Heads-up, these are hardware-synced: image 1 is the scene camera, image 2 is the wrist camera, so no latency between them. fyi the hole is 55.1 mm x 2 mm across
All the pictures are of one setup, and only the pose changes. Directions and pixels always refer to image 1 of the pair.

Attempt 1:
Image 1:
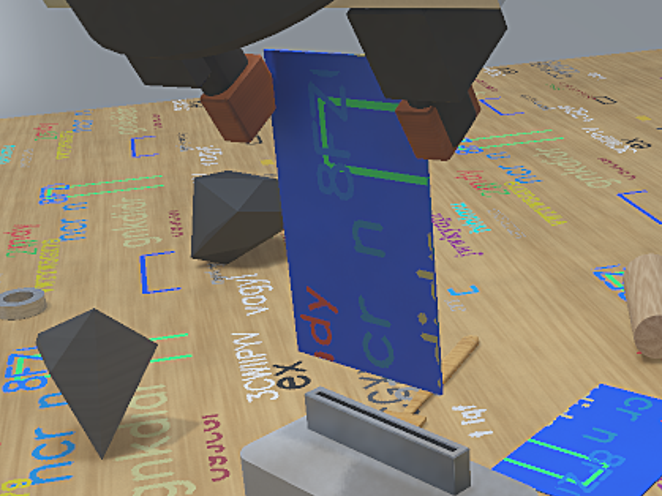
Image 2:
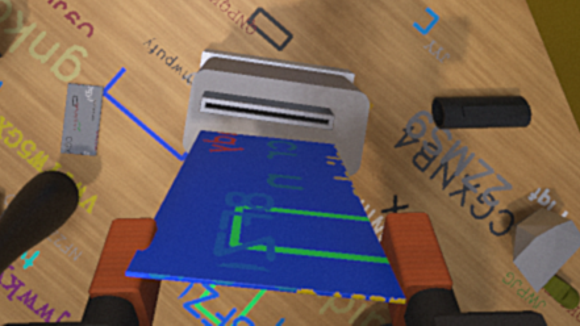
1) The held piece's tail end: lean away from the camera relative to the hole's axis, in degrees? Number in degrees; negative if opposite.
1.9
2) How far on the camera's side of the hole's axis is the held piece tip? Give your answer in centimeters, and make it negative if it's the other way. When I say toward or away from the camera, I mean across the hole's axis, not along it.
0.3
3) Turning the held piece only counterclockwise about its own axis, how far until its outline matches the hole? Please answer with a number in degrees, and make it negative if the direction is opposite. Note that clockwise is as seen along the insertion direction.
-2.5
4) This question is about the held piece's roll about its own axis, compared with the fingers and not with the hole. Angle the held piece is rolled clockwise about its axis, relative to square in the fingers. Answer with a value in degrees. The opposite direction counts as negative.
6.9
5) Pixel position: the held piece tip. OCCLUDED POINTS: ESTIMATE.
(366, 372)
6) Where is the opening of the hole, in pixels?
(382, 418)
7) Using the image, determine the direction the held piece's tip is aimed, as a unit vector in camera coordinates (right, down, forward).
[0.08, 0.92, 0.38]

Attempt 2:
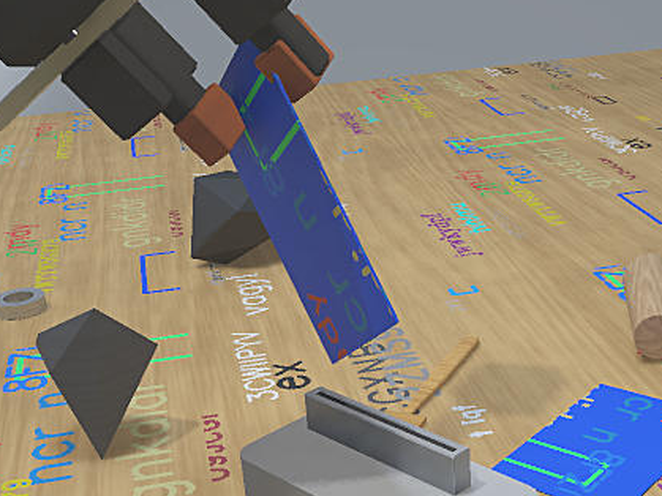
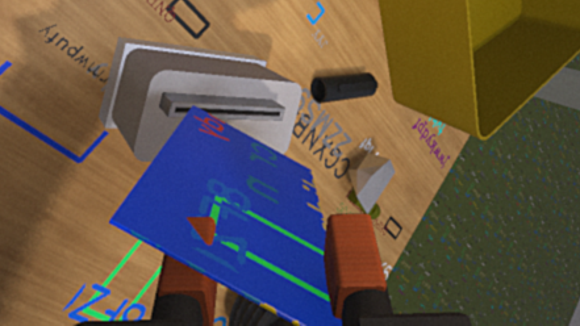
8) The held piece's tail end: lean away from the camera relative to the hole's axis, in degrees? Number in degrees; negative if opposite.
27.2
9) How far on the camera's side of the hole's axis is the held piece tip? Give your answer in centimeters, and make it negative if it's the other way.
-0.1
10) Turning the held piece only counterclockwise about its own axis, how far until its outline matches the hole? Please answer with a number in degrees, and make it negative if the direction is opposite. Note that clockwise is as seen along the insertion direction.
15.3
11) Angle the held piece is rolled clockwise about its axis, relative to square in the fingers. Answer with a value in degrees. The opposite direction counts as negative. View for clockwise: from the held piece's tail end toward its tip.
29.6
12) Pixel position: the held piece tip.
(363, 345)
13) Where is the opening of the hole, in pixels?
(382, 418)
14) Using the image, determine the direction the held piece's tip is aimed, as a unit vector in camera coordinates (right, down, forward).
[0.44, 0.90, -0.04]

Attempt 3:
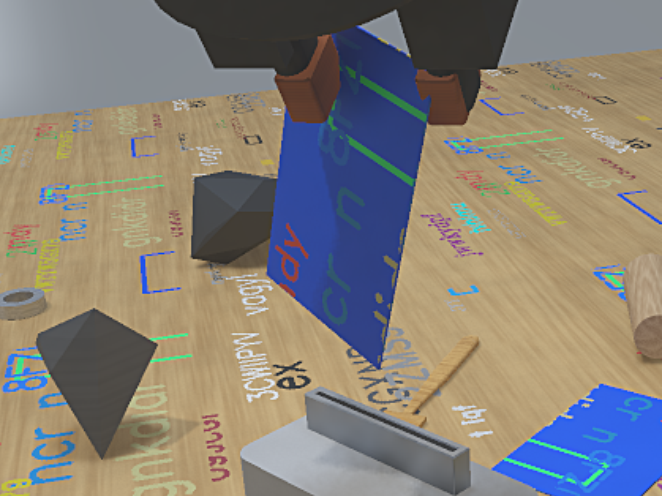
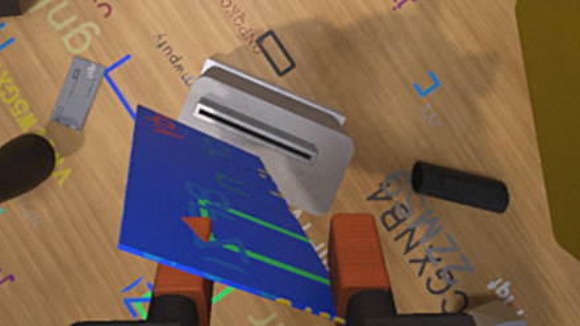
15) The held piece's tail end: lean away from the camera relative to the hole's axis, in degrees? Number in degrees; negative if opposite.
-10.4
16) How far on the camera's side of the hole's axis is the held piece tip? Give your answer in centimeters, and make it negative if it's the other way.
-1.7
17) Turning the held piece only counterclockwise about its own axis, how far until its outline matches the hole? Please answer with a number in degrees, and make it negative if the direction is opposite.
5.3
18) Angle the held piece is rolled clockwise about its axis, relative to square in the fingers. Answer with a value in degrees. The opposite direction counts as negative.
29.8
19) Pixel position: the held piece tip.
(320, 320)
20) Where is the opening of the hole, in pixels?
(382, 418)
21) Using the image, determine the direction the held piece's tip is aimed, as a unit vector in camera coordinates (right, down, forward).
[-0.16, 0.82, 0.55]

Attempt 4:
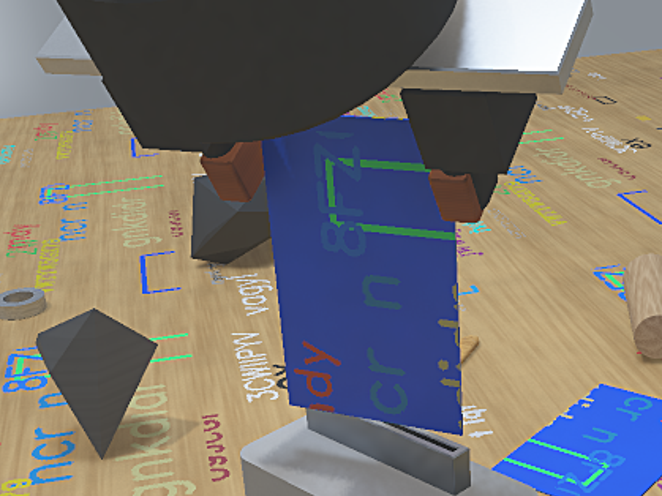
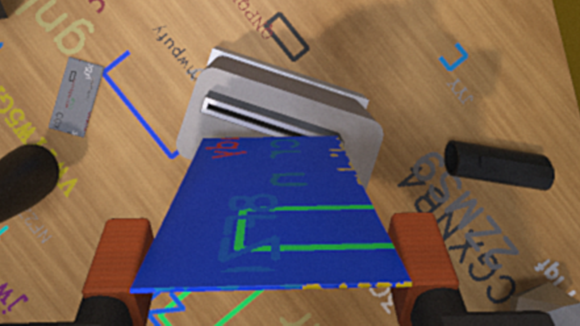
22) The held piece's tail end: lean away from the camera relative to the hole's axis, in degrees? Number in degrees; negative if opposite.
0.0
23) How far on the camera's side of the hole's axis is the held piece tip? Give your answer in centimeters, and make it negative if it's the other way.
0.3
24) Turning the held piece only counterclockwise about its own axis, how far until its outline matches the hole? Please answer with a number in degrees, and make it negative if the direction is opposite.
-19.1
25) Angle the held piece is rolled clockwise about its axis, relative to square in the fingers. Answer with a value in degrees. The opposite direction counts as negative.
0.0
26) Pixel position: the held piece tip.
(373, 419)
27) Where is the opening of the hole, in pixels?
(382, 418)
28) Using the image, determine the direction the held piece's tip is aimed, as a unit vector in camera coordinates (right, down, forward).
[0.06, 0.91, 0.41]

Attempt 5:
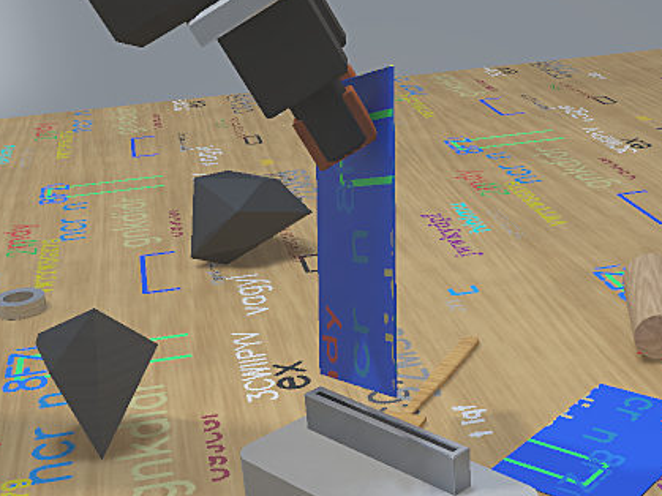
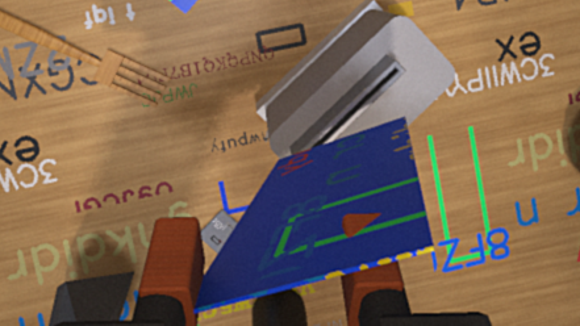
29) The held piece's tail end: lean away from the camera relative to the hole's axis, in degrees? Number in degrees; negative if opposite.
18.4
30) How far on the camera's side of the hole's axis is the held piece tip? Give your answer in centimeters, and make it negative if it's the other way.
-0.6
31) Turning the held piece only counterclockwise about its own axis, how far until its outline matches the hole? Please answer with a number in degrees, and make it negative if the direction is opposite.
19.9
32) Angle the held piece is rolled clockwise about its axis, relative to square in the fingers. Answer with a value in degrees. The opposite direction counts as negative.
-22.3
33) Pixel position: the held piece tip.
(355, 385)
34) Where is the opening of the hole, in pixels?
(382, 418)
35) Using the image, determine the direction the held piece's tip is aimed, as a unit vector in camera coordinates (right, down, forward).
[0.01, 0.99, 0.10]

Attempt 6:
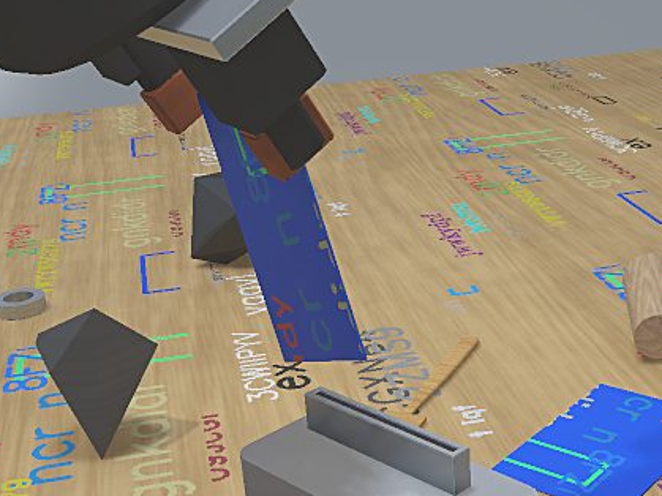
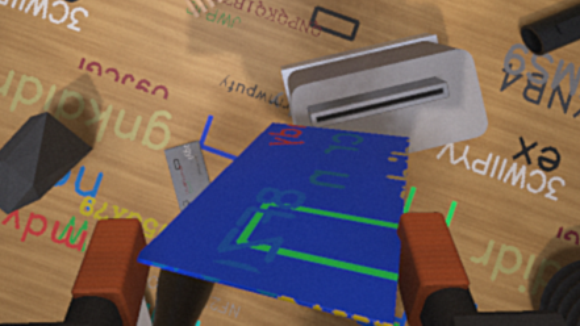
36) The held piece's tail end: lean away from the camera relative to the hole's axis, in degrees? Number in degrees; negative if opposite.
16.8
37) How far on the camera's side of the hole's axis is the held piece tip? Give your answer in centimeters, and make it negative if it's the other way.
-1.5
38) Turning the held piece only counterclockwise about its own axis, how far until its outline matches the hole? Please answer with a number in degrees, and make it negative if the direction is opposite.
12.1
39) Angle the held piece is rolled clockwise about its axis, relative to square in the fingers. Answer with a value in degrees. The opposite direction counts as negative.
-0.7
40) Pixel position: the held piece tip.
(323, 361)
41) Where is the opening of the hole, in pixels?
(382, 418)
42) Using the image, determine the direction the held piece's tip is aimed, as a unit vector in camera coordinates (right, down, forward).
[0.30, 0.94, 0.13]
